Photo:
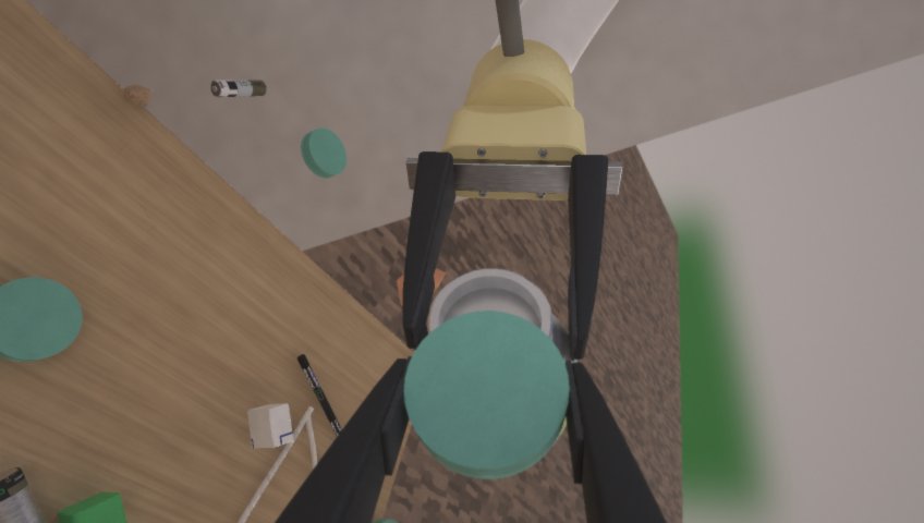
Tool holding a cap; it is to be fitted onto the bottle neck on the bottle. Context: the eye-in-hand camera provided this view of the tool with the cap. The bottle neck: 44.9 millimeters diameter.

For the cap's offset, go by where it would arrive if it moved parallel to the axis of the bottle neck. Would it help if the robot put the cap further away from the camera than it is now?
Yes

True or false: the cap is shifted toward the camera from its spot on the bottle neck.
True

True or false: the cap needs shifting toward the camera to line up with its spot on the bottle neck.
False

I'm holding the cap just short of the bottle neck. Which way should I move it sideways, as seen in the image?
Right.
